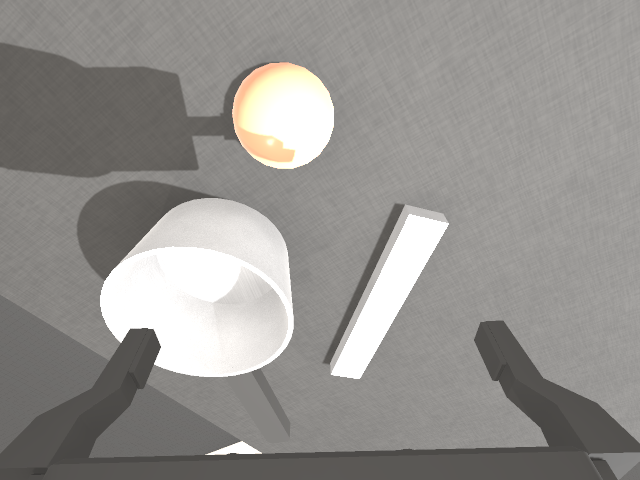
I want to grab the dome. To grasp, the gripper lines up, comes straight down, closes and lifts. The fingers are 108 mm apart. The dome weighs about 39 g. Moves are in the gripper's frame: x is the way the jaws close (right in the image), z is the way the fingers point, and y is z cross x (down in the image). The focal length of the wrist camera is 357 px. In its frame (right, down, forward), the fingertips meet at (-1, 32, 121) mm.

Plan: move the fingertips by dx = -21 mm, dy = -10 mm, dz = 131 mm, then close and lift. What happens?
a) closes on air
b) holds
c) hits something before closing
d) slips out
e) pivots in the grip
d

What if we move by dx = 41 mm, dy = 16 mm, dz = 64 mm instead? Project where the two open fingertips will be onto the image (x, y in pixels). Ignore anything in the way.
(290, 255) and (500, 251)

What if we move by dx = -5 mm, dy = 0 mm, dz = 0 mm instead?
(144, 337) and (462, 330)

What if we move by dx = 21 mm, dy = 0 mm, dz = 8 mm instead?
(225, 318) and (526, 311)
